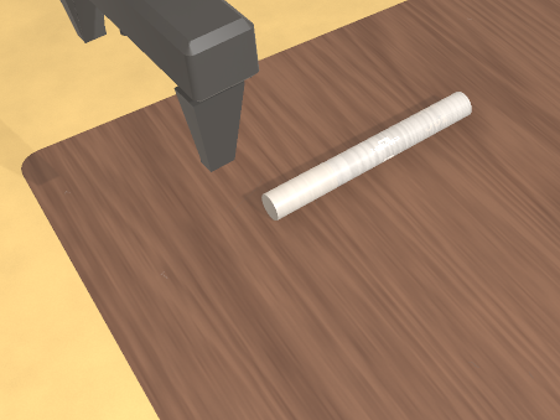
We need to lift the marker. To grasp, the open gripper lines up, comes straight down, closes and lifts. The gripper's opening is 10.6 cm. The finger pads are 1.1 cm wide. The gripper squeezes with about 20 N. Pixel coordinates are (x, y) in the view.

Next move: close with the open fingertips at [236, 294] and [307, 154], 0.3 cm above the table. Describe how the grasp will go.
It slips out as the fingers close.
